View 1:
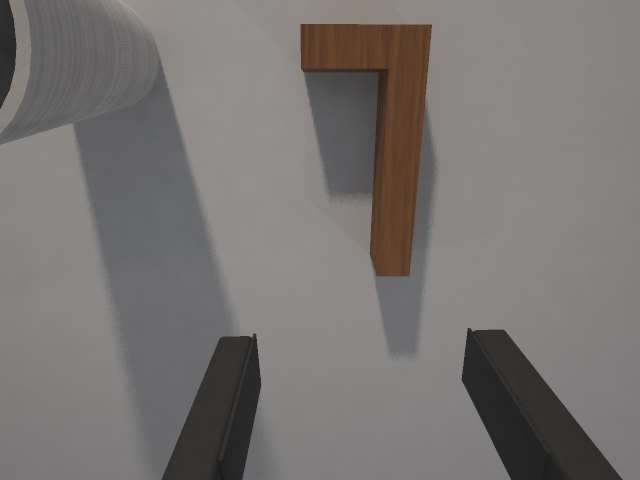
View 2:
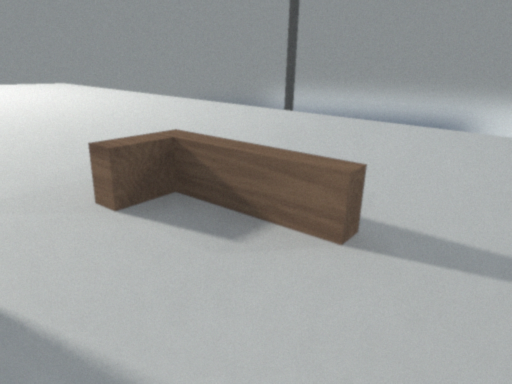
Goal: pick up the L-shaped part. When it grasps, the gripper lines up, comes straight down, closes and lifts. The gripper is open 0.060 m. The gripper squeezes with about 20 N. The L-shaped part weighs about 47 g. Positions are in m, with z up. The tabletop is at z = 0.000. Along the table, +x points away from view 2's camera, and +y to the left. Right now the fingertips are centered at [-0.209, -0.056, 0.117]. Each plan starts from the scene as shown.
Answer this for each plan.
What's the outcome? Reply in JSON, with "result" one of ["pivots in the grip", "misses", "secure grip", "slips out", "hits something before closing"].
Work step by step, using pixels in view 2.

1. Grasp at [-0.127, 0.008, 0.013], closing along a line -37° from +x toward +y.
Open fingertips: [120, 171] and [202, 152]
Their height above the table: 0.013 m
Way in: a finger hits the L-shaped part at [126, 141].
Answer: {"result": "hits something before closing"}

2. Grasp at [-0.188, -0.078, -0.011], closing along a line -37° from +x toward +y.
Open fingertips: [292, 277] and [355, 228]
Their height above the table: -0.011 m
Way in: a finger hits the table at [341, 204].
Answer: {"result": "hits something before closing"}

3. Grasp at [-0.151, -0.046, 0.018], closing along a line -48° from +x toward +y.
Open fingertips: [211, 175] and [298, 157]
Their height above the table: 0.018 m
Way in: clear.
The fingers overlap it by 0.013 m from their tips.
Width at the pads: 0.019 m
Once gripped, the pads press on it head-on.
Weight: about 47 g
Center of mass: [216, 174], 0.010 m horizontally from the middle of where it's gripped
The pads can hold that.
Answer: {"result": "secure grip"}

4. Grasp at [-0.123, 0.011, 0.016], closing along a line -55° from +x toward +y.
Open fingertips: [108, 158] and [206, 147]
Their height above the table: 0.016 m
Way in: clear.
The fingers overlap it by 0.014 m from their tips.
They meet a corner or a slope.
That's too steep for friction to hold.
Answer: {"result": "slips out"}

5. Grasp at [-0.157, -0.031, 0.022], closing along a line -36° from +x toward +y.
Open fingertips: [185, 171] and [263, 149]
Their height above the table: 0.022 m
Way in: clear.
The fingers overlap it by 0.008 m from their tips.
Width at the pads: 0.016 m
Once gripped, the pads press on it head-on.
Weight: about 47 g
Center of mass: [216, 174], 0.007 m horizontally from the middle of where it's gripped
The pads can hold that.
Answer: {"result": "secure grip"}
